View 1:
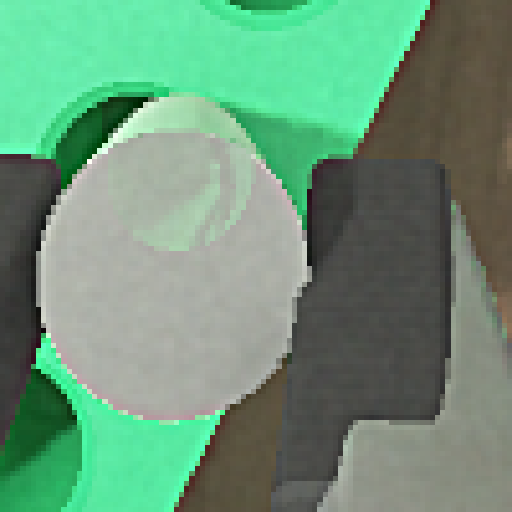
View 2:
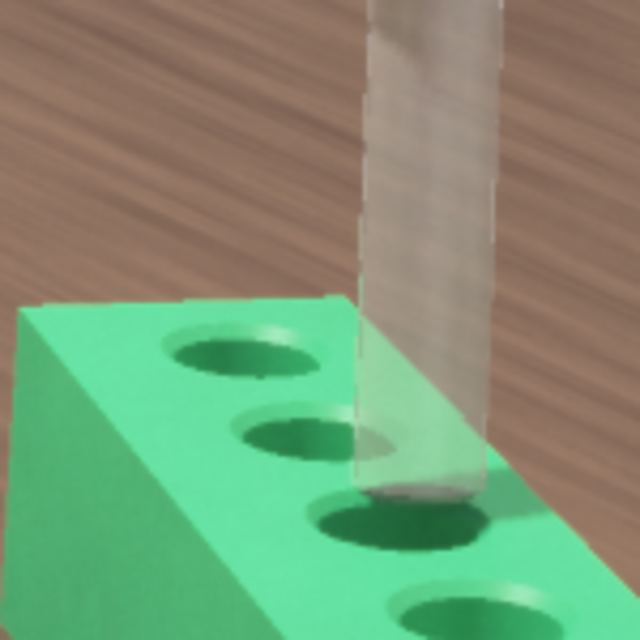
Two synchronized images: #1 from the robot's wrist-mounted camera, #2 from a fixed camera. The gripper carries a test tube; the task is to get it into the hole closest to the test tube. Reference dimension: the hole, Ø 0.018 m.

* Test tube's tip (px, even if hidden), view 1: (180, 170)
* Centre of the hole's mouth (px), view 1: (132, 186)
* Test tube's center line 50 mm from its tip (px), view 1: (177, 214)
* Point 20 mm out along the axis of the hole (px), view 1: (103, 236)
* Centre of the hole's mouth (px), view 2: (398, 519)
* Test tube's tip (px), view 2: (418, 494)
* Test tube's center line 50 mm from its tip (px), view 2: (434, 52)
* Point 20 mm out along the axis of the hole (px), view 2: (410, 349)
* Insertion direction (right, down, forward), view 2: [-0.07, 0.97, 0.23]
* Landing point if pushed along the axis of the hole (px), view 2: (417, 505)
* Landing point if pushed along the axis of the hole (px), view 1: (181, 168)
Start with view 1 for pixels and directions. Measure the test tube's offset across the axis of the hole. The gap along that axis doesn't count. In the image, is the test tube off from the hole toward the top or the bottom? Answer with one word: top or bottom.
top
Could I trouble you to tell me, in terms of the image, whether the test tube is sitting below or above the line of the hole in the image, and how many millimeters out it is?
Above, 1.9 mm
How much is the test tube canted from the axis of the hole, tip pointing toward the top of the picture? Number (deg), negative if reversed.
-8
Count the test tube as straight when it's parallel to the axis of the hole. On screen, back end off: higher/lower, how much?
Higher, 8°
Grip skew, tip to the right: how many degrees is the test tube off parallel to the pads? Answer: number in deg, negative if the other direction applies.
-7
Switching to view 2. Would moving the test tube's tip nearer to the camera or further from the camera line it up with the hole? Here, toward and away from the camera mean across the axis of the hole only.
Nearer
